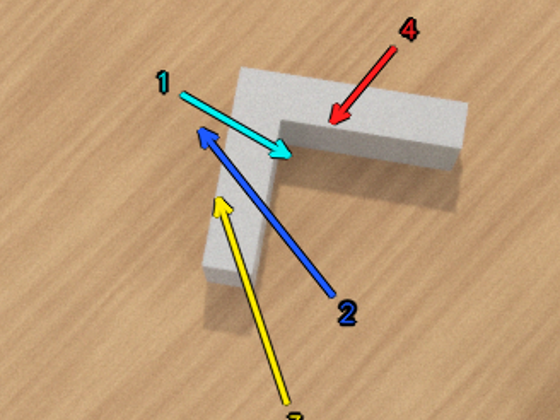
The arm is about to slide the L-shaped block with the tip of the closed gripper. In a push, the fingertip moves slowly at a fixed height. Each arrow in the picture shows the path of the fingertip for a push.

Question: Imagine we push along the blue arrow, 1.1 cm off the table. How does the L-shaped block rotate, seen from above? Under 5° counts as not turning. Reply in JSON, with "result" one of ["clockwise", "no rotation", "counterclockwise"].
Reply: {"result": "clockwise"}
